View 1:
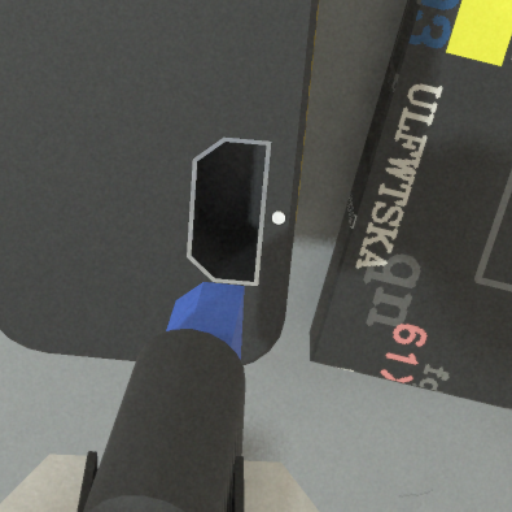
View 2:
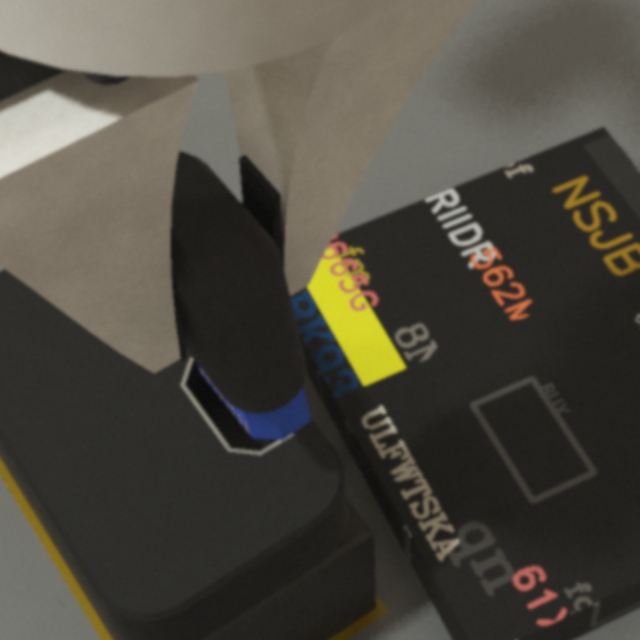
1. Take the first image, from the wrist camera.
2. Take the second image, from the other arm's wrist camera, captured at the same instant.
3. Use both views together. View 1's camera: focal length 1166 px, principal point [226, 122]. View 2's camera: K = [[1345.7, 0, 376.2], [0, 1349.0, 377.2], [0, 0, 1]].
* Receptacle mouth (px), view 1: [227, 212]
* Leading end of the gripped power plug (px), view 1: [207, 352]
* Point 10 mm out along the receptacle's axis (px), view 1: [222, 244]
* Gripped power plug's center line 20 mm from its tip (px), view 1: [184, 444]
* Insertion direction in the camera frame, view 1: [0.06, -0.39, 0.92]
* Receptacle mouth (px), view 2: [230, 402]
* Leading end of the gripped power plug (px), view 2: [249, 389]
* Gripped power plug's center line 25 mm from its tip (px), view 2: [224, 311]
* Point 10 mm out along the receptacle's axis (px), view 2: [224, 374]
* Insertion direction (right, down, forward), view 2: [0.01, 0.50, 0.86]
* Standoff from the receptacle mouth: 20.9 mm
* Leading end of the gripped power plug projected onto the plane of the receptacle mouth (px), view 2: [260, 447]
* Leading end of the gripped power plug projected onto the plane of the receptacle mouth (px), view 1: [218, 275]

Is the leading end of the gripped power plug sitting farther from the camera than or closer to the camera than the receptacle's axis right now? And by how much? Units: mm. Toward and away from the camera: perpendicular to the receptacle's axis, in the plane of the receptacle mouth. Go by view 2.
10.3 mm closer

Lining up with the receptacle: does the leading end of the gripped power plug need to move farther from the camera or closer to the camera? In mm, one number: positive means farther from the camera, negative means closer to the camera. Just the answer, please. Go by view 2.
+10.3

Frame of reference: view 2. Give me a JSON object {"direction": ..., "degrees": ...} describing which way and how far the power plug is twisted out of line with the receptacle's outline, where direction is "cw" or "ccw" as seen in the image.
{"direction": "ccw", "degrees": 2}

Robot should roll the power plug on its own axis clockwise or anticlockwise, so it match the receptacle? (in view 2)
clockwise

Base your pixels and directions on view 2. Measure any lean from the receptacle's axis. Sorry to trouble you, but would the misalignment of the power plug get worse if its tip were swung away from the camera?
Yes

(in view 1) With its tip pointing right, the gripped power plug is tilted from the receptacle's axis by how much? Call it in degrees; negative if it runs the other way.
+4
